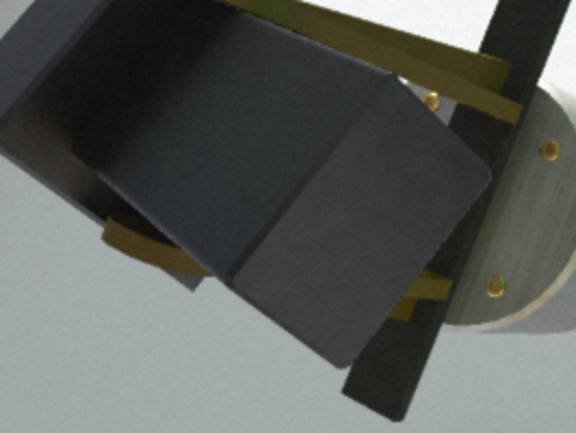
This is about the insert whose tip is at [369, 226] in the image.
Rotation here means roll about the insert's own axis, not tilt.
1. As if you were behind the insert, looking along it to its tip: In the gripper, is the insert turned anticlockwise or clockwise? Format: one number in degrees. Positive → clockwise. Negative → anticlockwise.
-19
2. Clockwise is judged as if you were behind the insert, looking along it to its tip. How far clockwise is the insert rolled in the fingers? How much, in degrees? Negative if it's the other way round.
-19
